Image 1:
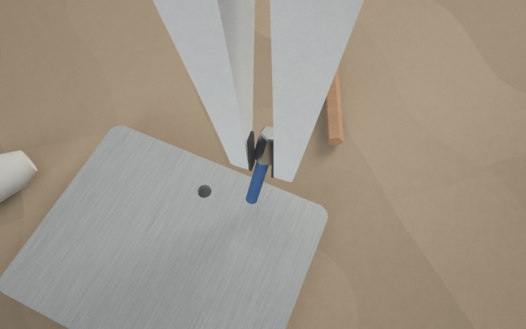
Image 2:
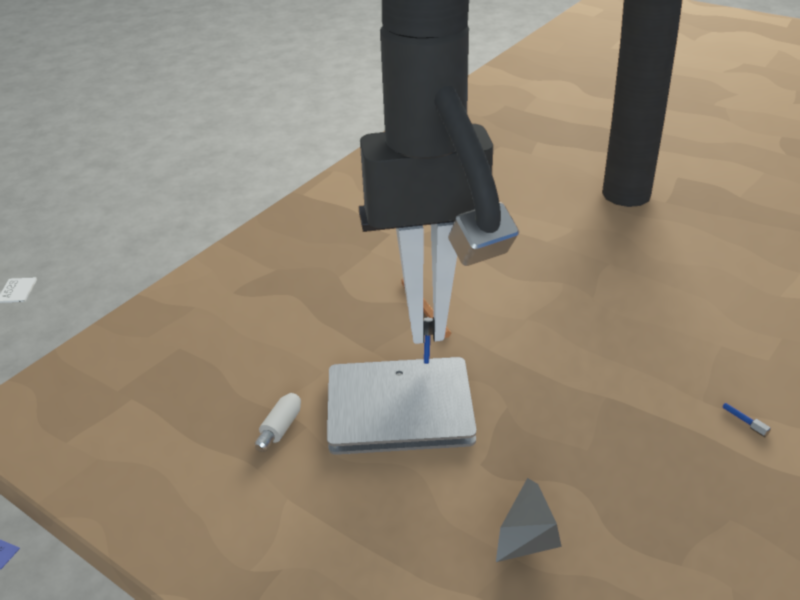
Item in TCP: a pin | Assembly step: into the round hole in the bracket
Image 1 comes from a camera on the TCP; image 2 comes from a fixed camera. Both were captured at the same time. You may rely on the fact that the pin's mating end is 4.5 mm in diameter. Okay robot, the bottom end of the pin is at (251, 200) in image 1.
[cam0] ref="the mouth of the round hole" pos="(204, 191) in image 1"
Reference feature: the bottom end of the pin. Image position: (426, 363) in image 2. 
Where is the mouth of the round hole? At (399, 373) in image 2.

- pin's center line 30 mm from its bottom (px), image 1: (269, 142)
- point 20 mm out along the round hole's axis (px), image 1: (196, 168)
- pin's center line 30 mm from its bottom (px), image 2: (428, 324)
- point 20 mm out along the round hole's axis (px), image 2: (398, 353)
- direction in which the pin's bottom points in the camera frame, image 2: [-0.03, 0.96, 0.29]
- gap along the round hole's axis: 6.8 mm
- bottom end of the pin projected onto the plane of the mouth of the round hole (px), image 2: (426, 370)
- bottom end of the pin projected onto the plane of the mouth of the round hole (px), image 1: (251, 207)

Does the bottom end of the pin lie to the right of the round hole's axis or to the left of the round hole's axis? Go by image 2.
right

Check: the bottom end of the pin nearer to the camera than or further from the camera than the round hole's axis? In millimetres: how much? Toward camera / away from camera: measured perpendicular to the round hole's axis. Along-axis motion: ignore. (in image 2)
further, 2.5 mm

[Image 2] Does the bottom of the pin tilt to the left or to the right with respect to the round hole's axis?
left

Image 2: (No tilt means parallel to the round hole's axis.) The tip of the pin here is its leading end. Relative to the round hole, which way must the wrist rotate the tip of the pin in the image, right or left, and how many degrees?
Right, 4 degrees

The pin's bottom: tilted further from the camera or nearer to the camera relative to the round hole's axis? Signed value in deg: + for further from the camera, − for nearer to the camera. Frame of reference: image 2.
-21

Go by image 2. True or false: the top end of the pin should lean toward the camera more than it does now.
True
